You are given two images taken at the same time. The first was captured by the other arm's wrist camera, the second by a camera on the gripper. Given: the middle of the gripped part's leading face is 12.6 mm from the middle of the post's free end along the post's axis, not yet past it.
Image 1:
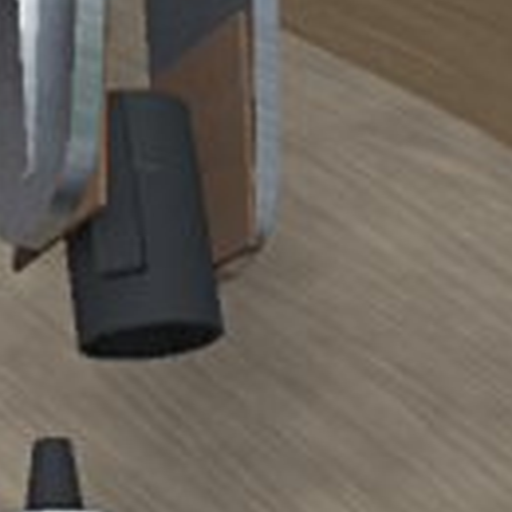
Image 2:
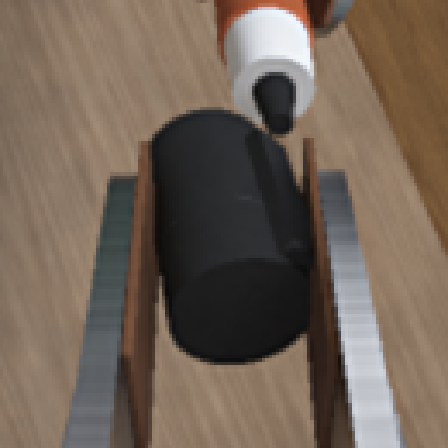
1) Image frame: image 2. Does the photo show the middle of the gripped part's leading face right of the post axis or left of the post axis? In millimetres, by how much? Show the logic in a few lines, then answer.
Leading end at (205, 160), post at (279, 125)
Gap along the axis ≈ 12.6 mm
Pushed straight on, it lands at (201, 109)
Its miss has a component of 75.5 px left
Scale that way ≈ 6.65 px/mm
Offset = 75.5 / 6.65 = 11.4 mm
Answer: 11.4 mm left
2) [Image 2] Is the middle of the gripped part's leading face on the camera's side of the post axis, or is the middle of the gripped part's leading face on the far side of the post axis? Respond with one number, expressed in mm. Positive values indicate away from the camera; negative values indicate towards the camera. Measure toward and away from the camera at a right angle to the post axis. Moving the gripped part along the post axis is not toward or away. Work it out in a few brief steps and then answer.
Image 2: leading end at (205, 160), post at (279, 125)
Image 1: leading end at (151, 343), post at (52, 441)
Let g be the gap along the axis, d the offset away from image 2's camera, and s the offset to the right in image 2
s ≈ -11.3 mm
In image 2 it looks 3.0 mm out along the axis: 0.59 g + 0.81 d + 0.05 s = 3.0
In image 1 it looks 11.7 mm out along the axis: 0.97 g - 0.19 d + 0.12 s = 11.7
Solving: g = 12.5 mm, d = -4.7 mm
Answer: -4.7
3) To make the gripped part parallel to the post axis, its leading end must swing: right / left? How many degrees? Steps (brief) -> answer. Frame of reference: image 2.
Leading end at (205, 160)
30 mm back along its center line: (242, 313)
If it were straight, that would be at (215, 317)
The difference has a component of 26.9 px right
At about 8.61 px/mm, that's 26.9 / 8.61 = 3.1 mm
Its rear end leans asin(3.1 / 30) = 6° that way, so its leading end points left
Answer: 6 degrees right
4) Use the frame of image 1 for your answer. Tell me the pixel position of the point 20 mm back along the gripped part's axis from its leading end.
(130, 192)
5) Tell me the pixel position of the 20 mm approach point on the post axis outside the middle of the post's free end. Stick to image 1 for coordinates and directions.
(48, 281)
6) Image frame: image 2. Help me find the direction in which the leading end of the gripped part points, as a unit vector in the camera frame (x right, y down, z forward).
[-0.17, -0.64, 0.75]
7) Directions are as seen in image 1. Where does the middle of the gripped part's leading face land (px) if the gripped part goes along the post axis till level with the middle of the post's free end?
(155, 443)
